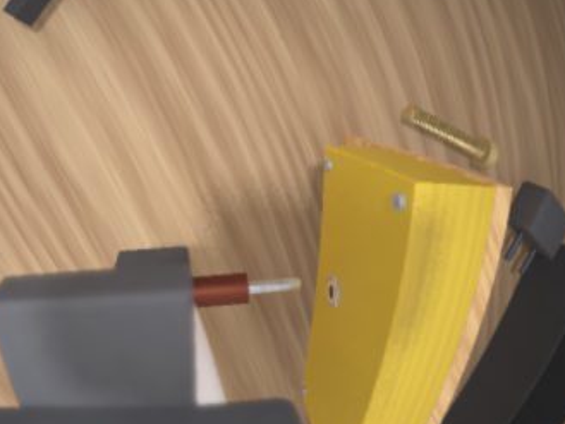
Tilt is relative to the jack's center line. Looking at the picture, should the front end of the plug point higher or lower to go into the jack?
lower
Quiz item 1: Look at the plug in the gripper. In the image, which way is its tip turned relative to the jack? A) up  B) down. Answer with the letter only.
A
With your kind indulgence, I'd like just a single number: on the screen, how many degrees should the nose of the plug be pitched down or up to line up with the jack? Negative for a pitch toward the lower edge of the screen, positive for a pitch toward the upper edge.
-2.1°
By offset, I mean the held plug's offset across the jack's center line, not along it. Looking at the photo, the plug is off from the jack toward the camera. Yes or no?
No
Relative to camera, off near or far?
Far
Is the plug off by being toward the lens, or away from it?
Away from the lens, 3 mm.
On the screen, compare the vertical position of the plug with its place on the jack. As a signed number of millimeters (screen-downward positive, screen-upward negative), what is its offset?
-3 mm
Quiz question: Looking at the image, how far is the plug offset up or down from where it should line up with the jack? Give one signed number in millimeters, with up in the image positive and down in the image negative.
+3 mm
